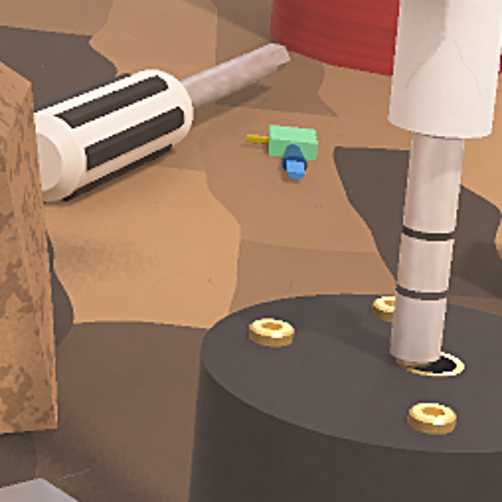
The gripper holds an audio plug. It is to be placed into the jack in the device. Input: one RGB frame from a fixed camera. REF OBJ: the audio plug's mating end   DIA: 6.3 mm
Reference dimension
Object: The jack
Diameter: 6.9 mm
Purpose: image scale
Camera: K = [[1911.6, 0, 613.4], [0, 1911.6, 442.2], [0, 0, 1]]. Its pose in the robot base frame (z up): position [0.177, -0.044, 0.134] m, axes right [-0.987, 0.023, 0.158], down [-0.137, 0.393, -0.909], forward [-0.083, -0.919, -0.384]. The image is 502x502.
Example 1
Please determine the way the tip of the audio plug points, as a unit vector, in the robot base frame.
[-0.02, 0.04, -1.00]

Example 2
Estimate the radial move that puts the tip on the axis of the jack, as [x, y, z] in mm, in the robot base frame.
[-2.0, -0.6, 0.0]

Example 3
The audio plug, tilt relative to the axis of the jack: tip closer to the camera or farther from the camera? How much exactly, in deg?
closer, 2 deg

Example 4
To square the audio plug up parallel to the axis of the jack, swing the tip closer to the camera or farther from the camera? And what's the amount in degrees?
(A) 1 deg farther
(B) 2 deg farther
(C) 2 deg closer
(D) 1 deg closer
B

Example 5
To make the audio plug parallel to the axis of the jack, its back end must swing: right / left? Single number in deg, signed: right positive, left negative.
1
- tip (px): [413, 360]
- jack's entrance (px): [429, 363]
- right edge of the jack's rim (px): [456, 366]
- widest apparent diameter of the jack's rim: 55 px
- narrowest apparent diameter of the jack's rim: 20 px
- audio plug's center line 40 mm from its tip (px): [449, 41]
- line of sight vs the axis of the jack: 69 deg
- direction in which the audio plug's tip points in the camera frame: [-0.14, 0.93, 0.35]
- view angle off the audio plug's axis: 71 deg

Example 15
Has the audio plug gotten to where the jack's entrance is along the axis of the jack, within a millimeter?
yes
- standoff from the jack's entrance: 0.2 mm
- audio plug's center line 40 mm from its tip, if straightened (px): [454, 44]
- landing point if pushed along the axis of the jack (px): [413, 362]
